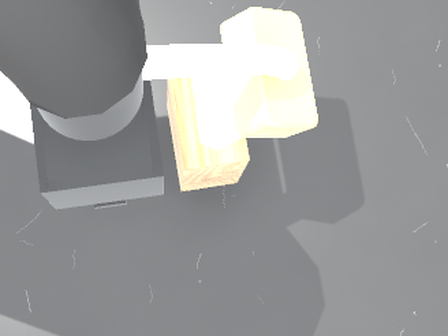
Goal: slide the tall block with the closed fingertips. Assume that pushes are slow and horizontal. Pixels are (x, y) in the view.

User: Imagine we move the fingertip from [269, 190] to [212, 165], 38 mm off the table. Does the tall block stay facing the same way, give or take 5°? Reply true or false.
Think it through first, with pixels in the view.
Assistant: In the view, it goes mostly left.
The center of mass is at [204, 130].
The push's line passes below the center of mass.
Pushing left, below the center of mass, turns it clockwise.
Answer: false
